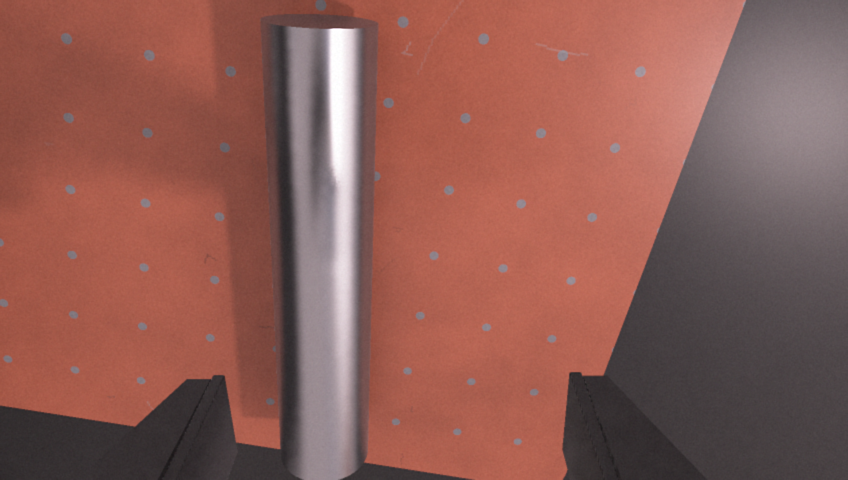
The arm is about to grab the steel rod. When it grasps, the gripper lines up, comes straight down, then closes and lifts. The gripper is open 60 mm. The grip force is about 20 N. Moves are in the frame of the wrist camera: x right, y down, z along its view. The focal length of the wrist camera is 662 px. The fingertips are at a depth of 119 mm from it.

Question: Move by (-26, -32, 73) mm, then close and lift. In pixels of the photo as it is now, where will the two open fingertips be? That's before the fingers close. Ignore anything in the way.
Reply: (215, 238) and (422, 235)

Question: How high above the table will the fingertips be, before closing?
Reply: 3 mm

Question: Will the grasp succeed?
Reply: Yes

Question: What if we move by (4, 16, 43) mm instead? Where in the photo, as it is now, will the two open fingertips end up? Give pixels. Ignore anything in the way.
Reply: (300, 431) and (545, 429)

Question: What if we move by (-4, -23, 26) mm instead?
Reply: (247, 276) and (519, 273)

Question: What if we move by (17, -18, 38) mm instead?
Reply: (348, 296) and (602, 293)

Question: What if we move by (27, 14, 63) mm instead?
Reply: (394, 403) and (613, 401)

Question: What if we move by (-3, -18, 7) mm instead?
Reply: (224, 310) and (540, 307)
